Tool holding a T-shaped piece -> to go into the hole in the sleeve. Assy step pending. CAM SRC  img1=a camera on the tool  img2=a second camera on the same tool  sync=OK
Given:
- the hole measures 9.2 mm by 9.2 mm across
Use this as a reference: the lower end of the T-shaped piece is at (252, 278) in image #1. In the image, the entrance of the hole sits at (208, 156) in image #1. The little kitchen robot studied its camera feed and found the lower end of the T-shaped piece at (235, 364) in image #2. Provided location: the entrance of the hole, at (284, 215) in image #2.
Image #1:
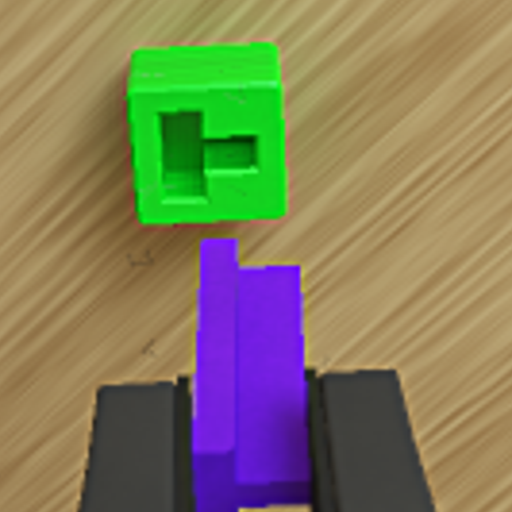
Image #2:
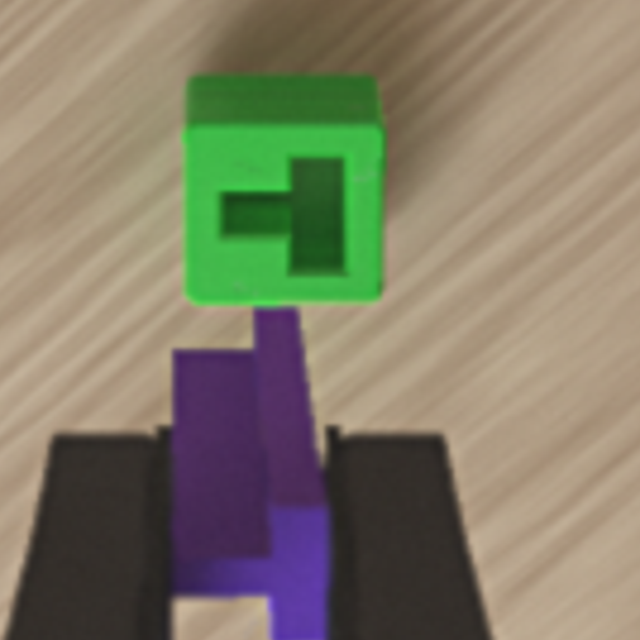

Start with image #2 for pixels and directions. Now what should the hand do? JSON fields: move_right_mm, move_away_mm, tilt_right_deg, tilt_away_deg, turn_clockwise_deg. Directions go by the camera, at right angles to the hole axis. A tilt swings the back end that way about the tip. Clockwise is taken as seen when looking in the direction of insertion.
{"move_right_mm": 3.7, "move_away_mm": 0.1, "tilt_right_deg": -2, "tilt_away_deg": 3, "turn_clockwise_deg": 0}
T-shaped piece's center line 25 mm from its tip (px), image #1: (252, 474)
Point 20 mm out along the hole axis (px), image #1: (208, 260)
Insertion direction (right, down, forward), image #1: [-0.04, -0.46, 0.89]
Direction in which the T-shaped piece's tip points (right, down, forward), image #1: [-0.02, -0.51, 0.86]
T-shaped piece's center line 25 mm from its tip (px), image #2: (248, 558)
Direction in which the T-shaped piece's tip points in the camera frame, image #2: [-0.03, -0.26, 0.96]
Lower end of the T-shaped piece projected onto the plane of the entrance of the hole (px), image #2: (234, 215)
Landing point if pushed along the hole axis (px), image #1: (246, 154)
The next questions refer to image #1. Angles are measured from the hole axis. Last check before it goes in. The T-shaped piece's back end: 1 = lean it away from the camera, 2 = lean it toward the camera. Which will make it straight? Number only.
2
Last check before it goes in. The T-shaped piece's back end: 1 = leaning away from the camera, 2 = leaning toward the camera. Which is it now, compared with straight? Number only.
1
